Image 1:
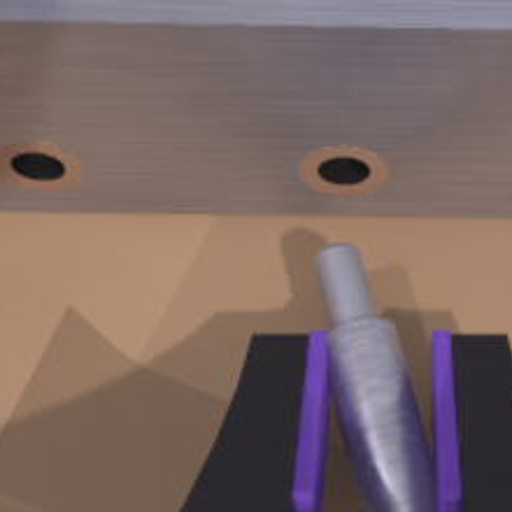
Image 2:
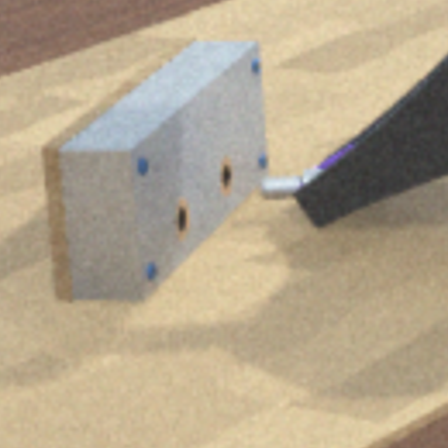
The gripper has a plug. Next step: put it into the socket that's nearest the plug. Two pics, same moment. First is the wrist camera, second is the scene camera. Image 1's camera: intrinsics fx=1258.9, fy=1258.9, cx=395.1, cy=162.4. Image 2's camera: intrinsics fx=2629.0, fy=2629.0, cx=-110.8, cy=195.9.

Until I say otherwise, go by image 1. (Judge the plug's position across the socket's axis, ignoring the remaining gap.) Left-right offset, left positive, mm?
0.7 mm
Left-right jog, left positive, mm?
-0.7 mm
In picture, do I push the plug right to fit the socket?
Yes
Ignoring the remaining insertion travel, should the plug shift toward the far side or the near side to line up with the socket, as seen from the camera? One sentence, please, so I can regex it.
It should shift toward the near side.
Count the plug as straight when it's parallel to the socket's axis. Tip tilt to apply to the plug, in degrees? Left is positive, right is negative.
-14°
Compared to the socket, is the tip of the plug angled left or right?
Left.
